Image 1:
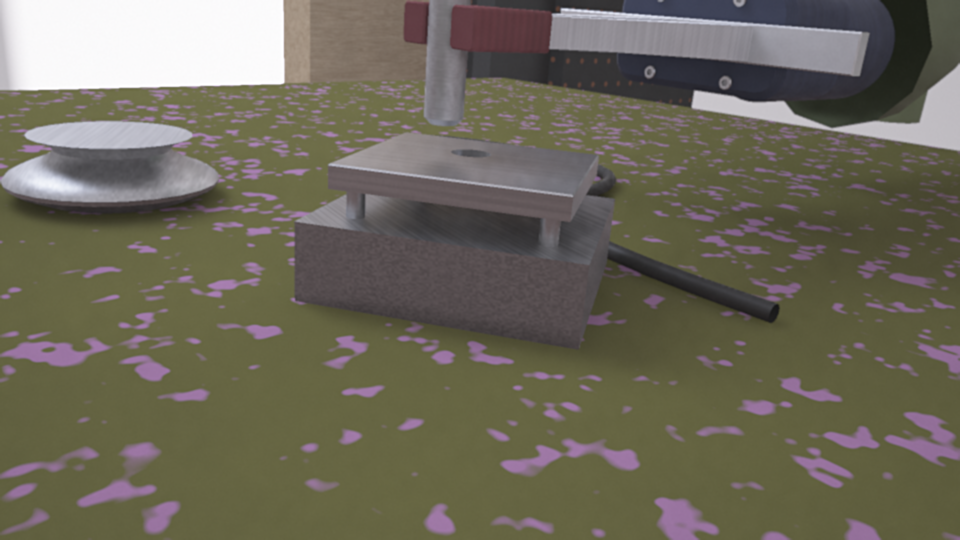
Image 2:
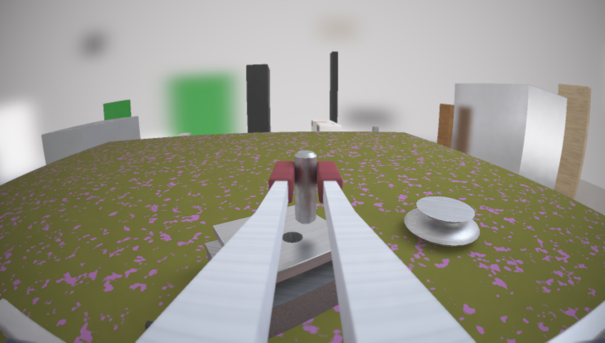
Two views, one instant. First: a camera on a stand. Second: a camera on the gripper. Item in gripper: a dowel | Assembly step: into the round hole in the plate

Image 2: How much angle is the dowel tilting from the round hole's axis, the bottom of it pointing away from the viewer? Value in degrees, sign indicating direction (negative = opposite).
0.0
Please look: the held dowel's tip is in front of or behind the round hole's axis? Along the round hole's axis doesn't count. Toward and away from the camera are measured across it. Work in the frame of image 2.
behind
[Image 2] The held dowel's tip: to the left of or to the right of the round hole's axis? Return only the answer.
right
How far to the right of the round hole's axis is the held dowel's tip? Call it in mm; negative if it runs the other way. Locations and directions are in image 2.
7
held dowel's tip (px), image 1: (443, 123)
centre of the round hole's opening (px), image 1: (471, 153)
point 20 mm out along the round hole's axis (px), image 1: (475, 82)
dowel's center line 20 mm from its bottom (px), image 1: (447, 52)
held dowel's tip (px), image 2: (305, 220)
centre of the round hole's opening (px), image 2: (292, 237)
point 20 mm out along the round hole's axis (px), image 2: (291, 203)
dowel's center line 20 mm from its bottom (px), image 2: (305, 186)
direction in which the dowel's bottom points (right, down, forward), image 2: [0.00, 0.96, 0.28]
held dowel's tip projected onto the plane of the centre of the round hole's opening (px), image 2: (305, 232)
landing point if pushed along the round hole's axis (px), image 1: (441, 149)
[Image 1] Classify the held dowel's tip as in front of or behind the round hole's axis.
behind
